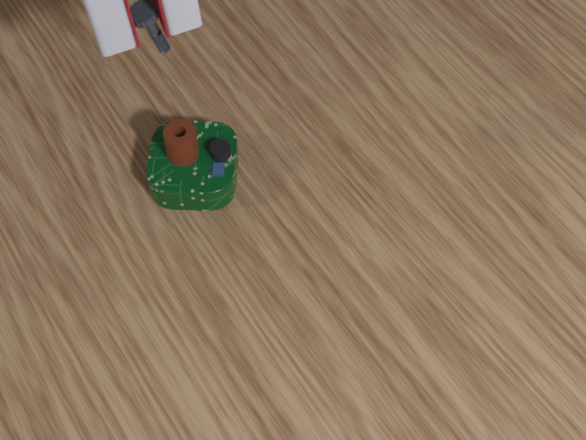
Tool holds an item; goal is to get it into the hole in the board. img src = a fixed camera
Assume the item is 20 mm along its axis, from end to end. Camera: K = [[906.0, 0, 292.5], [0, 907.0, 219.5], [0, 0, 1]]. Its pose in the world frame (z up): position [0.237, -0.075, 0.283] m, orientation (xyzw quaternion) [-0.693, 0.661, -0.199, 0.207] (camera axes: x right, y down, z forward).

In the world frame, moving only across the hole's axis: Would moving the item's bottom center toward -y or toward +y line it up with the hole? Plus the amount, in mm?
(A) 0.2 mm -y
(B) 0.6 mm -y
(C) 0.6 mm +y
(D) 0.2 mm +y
B
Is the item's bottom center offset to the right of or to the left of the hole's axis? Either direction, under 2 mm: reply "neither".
neither
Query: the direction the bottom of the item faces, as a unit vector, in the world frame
[0.14, -0.22, -0.97]
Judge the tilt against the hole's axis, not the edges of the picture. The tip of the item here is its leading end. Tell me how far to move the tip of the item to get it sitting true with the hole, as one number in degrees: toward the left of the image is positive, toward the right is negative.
14°
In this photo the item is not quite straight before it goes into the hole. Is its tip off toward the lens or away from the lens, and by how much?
Away from the lens, 5°
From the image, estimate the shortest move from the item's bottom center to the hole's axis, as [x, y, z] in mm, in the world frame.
[-1.0, -0.6, 0.0]
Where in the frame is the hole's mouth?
(179, 131)
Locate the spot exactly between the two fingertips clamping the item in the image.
(146, 24)
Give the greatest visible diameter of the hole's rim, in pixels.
14 px
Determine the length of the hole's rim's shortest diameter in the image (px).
11 px
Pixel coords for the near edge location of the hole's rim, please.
(180, 136)
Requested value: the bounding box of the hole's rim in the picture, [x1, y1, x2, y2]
[172, 126, 186, 137]
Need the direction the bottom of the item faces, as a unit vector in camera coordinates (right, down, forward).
[0.23, 0.43, 0.88]
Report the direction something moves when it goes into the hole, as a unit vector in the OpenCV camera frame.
[0.00, 0.55, 0.83]
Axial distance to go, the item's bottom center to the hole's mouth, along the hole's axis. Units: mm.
41.4 mm
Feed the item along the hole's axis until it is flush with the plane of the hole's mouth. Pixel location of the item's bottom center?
(178, 129)
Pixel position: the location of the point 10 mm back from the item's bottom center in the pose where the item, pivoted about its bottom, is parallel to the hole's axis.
(161, 26)
